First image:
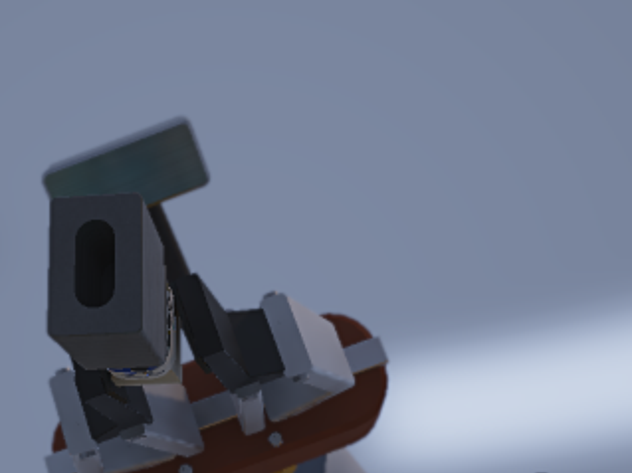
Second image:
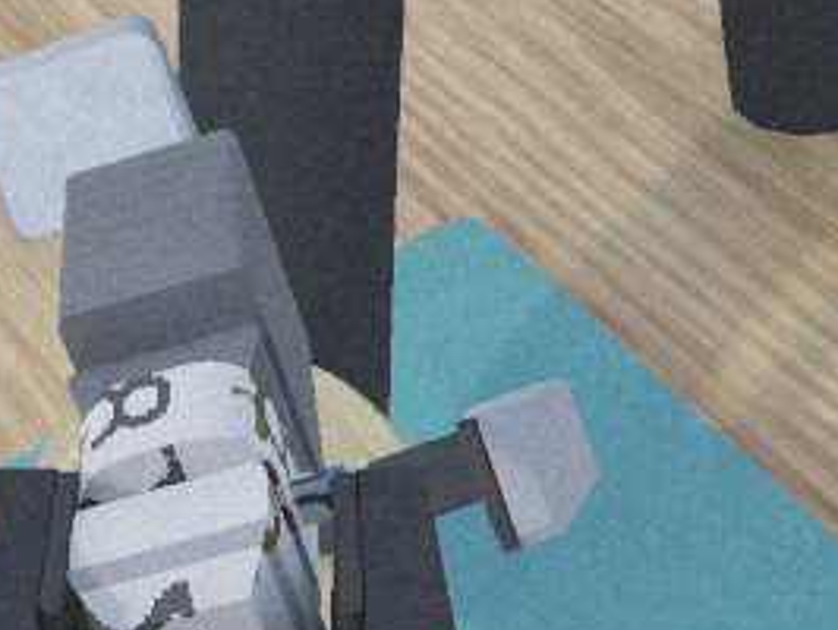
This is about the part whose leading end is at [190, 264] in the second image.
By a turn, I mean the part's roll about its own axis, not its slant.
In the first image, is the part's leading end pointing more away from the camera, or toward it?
Toward

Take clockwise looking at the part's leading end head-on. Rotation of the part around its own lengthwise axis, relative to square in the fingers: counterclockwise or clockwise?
Clockwise

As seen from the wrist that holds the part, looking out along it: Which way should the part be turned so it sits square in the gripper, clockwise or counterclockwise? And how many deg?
Clockwise, 16.8°
